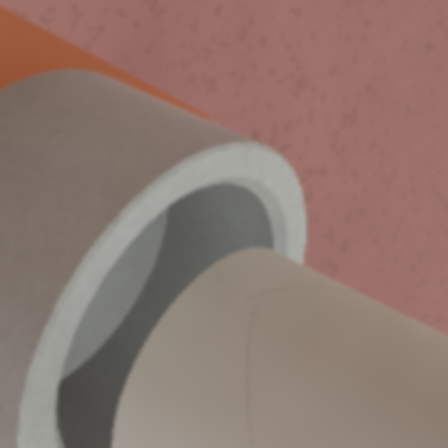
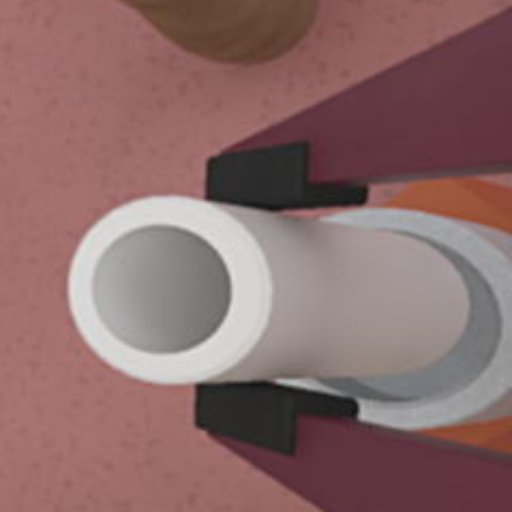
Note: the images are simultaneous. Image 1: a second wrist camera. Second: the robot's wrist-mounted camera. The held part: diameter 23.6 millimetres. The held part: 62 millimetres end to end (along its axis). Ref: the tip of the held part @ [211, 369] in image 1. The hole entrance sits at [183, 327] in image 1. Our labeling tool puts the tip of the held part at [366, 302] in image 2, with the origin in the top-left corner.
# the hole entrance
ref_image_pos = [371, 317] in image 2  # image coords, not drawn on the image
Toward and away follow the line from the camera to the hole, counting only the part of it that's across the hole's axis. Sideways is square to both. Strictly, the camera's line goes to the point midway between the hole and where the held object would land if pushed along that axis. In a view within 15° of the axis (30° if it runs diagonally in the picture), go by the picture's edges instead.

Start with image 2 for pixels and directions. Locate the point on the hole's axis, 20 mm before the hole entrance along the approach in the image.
[316, 315]
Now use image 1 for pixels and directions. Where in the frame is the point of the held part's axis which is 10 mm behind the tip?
[291, 414]
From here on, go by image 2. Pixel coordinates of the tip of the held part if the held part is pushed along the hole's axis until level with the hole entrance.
[377, 302]
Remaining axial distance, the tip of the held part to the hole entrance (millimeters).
4.1 mm
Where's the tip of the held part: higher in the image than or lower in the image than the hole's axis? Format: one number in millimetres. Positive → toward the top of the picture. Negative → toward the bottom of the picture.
2.5
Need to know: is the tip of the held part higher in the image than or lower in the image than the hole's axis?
higher
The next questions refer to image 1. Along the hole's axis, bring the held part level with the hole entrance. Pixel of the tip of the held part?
[179, 352]
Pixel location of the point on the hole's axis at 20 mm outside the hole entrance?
[347, 415]
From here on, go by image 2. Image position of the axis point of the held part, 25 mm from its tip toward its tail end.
[294, 297]
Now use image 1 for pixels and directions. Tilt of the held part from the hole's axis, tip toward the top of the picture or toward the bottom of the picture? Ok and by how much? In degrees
0.3° up
